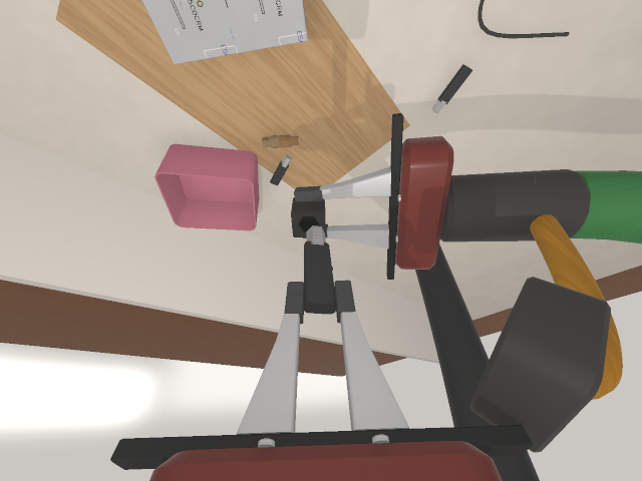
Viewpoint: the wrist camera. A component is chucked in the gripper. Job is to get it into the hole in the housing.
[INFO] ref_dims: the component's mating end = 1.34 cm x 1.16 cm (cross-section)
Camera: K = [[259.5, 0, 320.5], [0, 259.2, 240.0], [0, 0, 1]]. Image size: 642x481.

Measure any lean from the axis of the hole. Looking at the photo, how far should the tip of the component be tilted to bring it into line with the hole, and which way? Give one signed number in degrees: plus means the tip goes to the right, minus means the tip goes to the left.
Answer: 1.6°
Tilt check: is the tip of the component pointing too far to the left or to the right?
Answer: left
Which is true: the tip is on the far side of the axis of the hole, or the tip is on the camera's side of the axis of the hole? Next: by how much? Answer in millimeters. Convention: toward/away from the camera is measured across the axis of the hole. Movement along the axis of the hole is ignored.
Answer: 1 mm to the camera's side
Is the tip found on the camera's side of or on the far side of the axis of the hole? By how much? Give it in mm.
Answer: 1 mm to the camera's side
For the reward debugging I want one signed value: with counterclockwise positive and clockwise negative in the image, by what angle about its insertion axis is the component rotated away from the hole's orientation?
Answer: -10.3°
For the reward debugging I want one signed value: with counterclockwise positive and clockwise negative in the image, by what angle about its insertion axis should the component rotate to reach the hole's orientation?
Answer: 10.3°
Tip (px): (315,232)
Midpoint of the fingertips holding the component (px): (319,286)
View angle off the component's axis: 36.6°
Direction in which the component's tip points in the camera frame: [-0.05, -0.62, 0.78]
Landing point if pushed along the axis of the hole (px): (315,223)
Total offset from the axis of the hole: 5 mm
